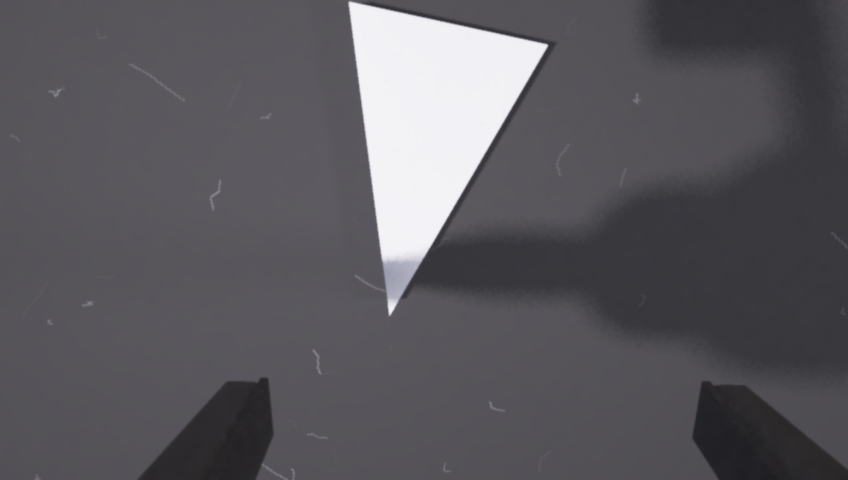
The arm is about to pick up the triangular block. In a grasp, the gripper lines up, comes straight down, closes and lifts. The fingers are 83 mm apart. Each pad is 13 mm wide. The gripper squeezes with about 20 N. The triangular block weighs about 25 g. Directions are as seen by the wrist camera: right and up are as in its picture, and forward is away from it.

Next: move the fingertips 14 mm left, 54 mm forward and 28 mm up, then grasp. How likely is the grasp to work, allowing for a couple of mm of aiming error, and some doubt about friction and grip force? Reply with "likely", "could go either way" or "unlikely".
unlikely

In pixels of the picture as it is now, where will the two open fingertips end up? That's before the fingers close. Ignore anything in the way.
(270, 256) and (560, 257)

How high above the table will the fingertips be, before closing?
16 mm

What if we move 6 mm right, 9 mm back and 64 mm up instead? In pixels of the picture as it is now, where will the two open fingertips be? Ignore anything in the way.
(291, 70) and (750, 70)
